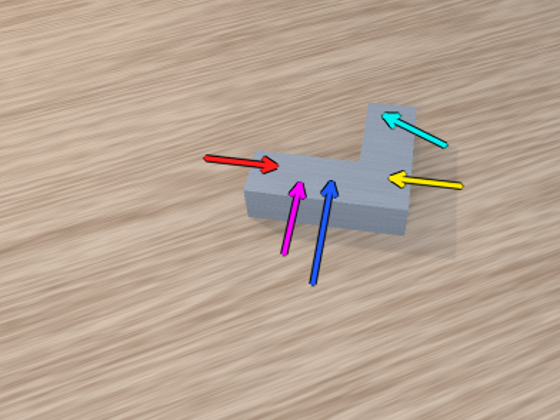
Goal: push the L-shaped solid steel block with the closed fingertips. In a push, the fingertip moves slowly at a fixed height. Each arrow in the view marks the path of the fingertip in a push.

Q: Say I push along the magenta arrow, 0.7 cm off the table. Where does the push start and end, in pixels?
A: From (284, 253) to (299, 184)

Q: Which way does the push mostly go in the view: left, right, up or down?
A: up

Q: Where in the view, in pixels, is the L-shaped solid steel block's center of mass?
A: (350, 176)

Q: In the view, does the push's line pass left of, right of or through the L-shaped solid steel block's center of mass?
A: Left of it

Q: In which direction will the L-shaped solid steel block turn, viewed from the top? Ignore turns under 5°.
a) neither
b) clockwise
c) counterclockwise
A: b
